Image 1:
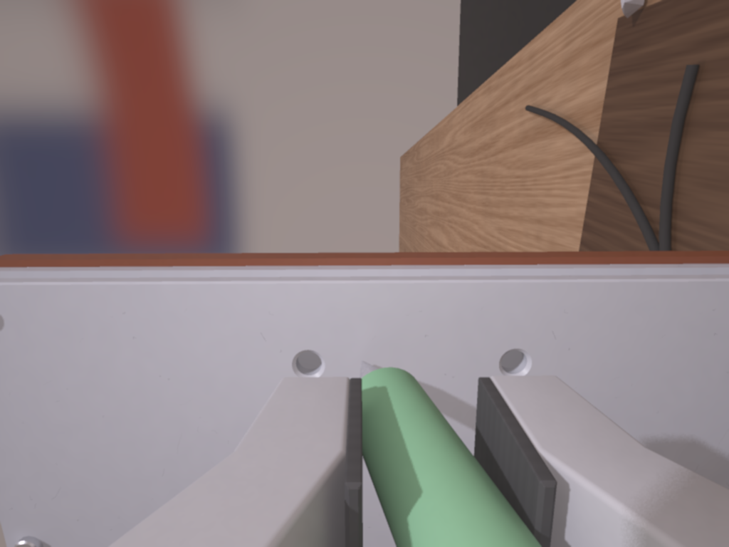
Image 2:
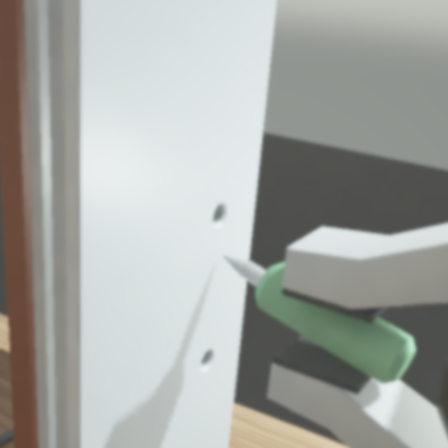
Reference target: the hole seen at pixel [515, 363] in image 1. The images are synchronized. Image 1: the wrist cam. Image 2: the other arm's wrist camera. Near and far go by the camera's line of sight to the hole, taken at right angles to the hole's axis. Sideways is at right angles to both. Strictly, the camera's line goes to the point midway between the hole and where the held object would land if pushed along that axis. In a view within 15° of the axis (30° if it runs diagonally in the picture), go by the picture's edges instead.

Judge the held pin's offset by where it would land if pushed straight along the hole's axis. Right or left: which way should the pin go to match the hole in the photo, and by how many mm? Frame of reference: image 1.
Right, 26.5 mm

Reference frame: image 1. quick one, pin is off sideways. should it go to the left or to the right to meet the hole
to the right

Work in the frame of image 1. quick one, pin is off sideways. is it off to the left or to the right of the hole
to the left

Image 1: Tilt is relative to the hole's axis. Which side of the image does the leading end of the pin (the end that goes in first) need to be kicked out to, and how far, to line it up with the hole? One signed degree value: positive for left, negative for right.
-12°

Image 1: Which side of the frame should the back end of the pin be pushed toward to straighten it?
Left

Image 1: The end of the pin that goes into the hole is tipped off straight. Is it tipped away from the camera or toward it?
toward

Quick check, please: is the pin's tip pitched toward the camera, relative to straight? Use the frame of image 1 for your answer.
Yes

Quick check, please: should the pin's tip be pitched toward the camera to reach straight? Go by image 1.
No

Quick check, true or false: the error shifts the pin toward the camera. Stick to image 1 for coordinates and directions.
True

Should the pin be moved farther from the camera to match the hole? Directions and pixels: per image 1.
Yes

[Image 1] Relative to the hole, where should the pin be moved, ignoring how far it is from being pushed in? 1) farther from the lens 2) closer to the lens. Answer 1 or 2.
1
